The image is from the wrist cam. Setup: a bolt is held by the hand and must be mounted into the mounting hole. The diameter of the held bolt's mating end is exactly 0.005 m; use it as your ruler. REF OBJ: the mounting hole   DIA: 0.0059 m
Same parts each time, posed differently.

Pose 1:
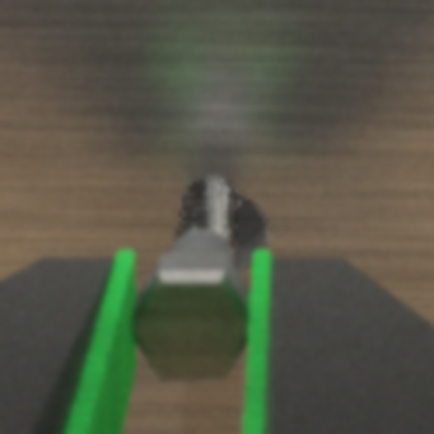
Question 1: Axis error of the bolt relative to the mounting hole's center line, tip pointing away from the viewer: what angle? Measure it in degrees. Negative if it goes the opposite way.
1

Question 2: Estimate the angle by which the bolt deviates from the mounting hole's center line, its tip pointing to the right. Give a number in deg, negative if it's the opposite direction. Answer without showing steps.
0

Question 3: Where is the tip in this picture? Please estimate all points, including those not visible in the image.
[210, 202]

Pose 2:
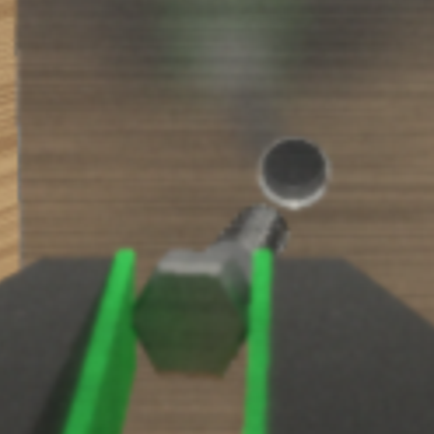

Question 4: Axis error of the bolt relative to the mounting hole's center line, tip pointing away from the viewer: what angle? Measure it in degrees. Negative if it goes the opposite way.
7

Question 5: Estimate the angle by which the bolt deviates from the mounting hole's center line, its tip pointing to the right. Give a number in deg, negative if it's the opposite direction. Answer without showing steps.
9

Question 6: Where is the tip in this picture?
[260, 232]

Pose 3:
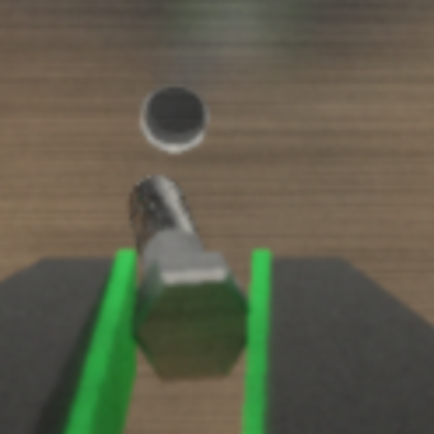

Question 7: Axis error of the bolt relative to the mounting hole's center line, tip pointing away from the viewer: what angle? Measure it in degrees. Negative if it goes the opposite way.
3

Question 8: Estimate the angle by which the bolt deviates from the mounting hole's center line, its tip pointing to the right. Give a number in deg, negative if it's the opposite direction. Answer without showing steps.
-10

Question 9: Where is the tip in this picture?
[156, 202]

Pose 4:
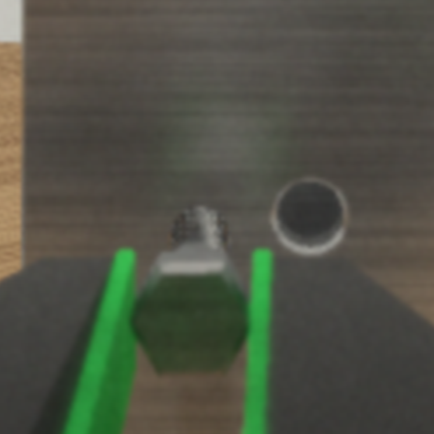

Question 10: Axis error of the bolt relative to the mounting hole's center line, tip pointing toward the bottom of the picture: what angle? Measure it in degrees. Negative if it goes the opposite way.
0

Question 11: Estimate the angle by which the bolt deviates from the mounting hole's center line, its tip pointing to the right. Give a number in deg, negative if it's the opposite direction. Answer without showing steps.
-2

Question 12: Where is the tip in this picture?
[199, 234]
